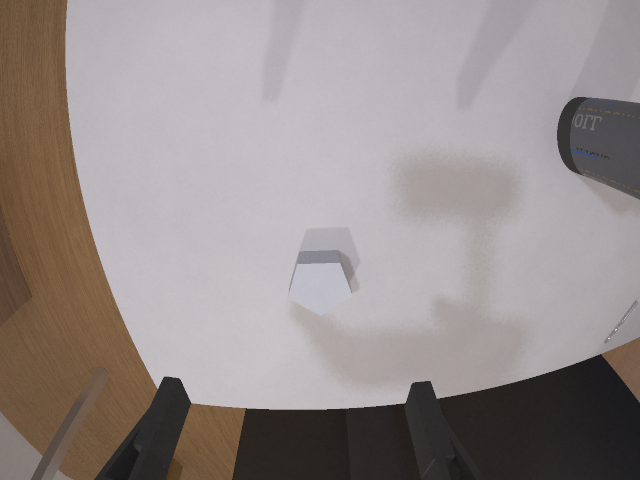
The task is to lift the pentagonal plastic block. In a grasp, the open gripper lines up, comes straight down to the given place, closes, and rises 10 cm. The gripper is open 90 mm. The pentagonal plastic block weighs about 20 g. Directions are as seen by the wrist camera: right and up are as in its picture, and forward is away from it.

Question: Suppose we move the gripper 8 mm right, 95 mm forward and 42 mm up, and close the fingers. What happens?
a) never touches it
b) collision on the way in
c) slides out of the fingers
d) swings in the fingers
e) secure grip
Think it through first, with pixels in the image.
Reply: Open fingertips: [250, 270] and [382, 270]
Their height above the table: 8 mm
Way in: clear.
The fingers overlap it by 10 mm from their tips.
Width at the pads: 38 mm
Once gripped, the pads press on it about 20° from head-on.
Weight: about 20 g
Center of mass: [319, 280], 7 mm horizontally from the middle of where it's gripped
The pads can hold that.
Answer: e

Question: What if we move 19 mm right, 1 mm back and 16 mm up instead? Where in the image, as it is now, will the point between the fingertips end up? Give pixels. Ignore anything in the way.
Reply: [343, 365]

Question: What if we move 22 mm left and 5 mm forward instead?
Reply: [241, 391]

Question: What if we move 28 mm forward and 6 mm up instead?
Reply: [298, 360]

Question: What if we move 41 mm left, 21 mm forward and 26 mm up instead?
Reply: [206, 321]

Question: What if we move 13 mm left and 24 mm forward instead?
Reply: [270, 373]

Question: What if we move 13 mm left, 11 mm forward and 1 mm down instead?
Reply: [265, 387]

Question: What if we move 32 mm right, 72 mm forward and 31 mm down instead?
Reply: [353, 385]
